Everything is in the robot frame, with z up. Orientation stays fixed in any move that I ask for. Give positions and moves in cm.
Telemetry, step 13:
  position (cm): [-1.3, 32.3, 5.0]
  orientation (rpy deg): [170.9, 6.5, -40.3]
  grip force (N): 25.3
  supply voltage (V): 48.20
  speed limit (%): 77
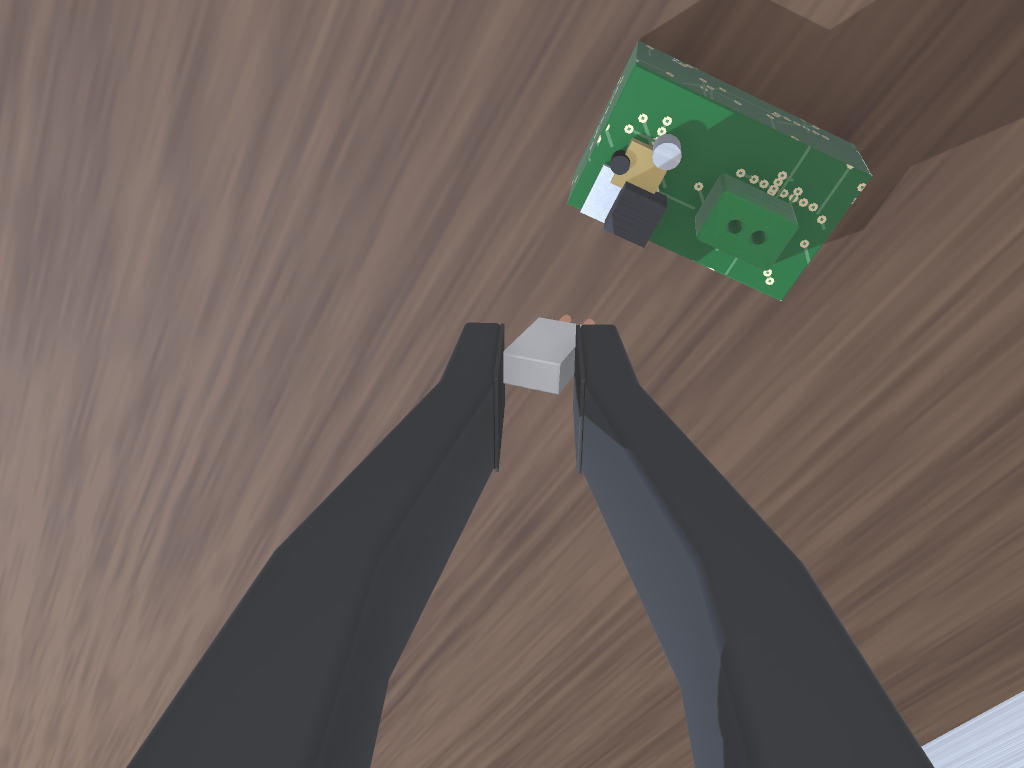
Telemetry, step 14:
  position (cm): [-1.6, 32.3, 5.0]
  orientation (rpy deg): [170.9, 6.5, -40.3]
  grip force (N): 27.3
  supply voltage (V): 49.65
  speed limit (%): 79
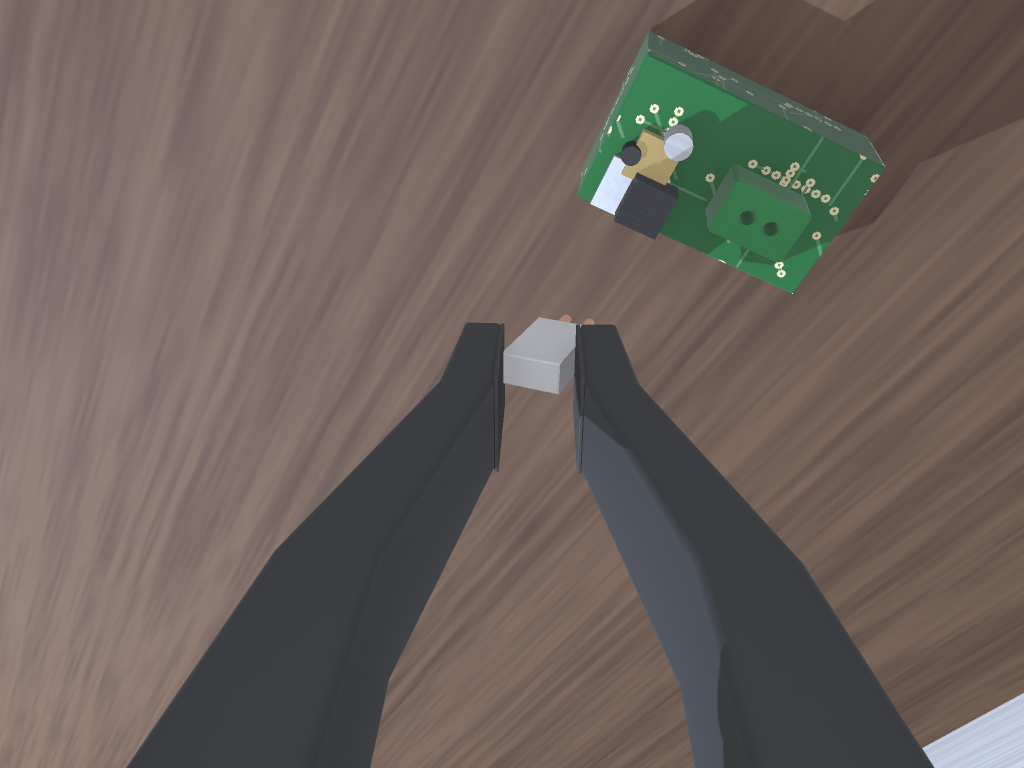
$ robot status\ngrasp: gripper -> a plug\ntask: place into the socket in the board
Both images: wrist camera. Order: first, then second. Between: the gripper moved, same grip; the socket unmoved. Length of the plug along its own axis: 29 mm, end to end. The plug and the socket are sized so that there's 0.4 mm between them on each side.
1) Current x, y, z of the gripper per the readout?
[-1.6, 32.3, 5.0]

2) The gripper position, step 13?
[-1.3, 32.3, 5.0]
